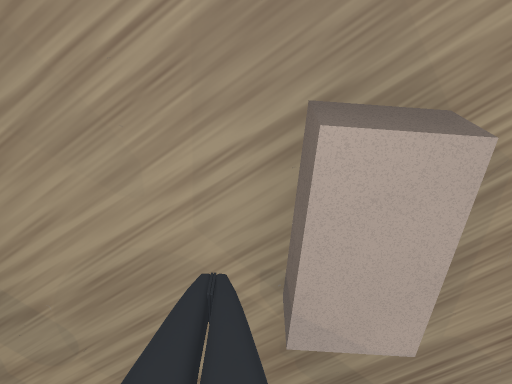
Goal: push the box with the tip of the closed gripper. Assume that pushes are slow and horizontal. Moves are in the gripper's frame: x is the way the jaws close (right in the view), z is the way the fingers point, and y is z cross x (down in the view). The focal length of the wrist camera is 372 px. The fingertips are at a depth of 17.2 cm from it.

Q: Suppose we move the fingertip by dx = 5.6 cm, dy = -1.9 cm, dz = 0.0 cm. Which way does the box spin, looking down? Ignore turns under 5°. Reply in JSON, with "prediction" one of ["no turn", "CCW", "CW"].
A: {"prediction": "no turn"}

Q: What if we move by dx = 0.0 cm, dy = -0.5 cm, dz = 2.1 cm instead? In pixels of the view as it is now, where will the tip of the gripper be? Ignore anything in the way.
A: [219, 251]

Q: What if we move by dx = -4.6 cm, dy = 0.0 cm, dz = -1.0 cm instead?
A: [106, 301]

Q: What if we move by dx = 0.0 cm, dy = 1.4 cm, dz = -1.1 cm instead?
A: [212, 327]
